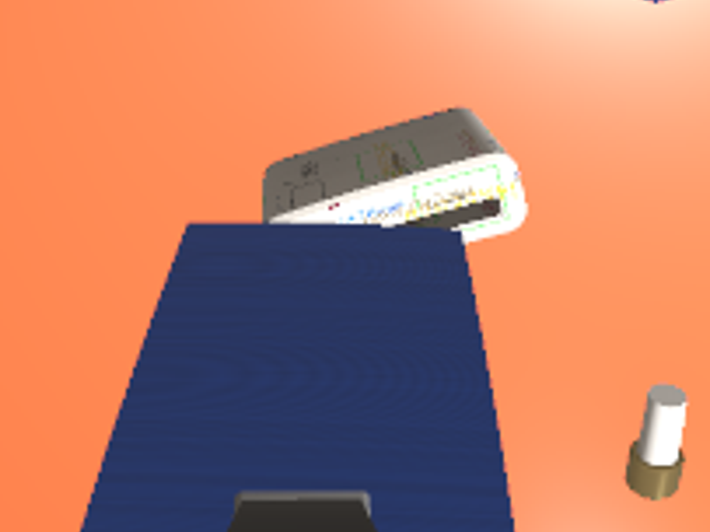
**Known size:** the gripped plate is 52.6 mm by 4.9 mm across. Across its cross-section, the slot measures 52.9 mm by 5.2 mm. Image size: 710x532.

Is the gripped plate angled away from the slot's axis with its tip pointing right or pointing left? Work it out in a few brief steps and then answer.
Tip at (323, 233)
50 mm back along its center line: (310, 390)
If it were straight, that would be at (343, 372)
The difference has a component of 37.6 px left
At about 6.91 px/mm, that's 37.6 / 6.91 = 5.4 mm
Its back end leans asin(5.4 / 50) = 6° that way, so its tip points right
Answer: right

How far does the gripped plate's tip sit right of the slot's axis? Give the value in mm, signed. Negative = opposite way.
-15.6

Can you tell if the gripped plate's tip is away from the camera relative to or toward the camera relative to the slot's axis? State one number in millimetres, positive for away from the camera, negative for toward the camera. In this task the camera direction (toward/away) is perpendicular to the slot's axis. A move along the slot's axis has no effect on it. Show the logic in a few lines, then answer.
Tip at (323, 233), slot at (398, 233)
Gap along the axis ≈ 40.5 mm
Pushed straight in, it lands at (314, 167)
Its miss has a component of 83.8 px toward the camera
Scale that way ≈ 3.76 px/mm
Offset = 83.8 / 3.76 = 22.3 mm
Answer: -22.3

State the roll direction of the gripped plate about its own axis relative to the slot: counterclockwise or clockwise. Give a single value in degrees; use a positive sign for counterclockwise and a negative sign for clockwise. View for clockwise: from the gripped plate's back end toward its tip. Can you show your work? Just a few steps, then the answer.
Across its tip, its midline runs from (189, 232) to (460, 240)
Matched to the slot, that would run from (199, 269) to (457, 200)
So it's rolled about 19° clockwise
Answer: -19
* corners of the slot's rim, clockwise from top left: (293, 255), (498, 196), (502, 214), (300, 273)
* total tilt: 7°
